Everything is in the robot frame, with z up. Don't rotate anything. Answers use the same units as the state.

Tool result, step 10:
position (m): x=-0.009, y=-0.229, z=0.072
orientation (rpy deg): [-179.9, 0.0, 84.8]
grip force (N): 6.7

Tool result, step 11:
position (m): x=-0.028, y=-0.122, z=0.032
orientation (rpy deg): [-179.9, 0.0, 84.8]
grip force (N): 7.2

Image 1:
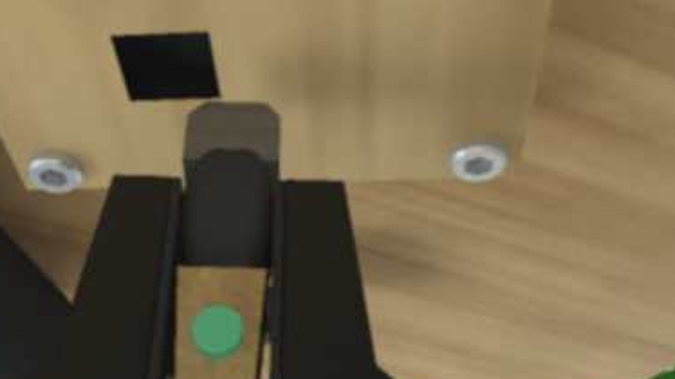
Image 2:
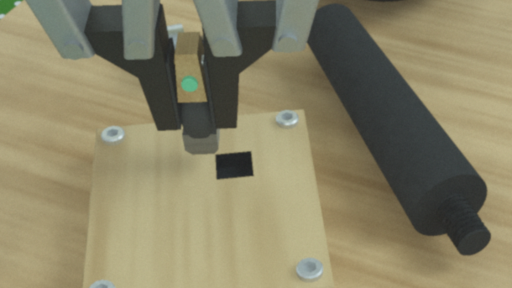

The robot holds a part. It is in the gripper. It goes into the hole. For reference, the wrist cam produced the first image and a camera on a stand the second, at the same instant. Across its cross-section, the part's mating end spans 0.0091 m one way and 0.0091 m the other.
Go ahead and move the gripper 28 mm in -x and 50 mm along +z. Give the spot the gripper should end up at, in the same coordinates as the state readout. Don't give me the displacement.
x=-0.056, y=-0.122, z=0.082

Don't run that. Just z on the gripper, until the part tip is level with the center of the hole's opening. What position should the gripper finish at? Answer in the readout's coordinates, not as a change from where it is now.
x=-0.028, y=-0.122, z=0.026
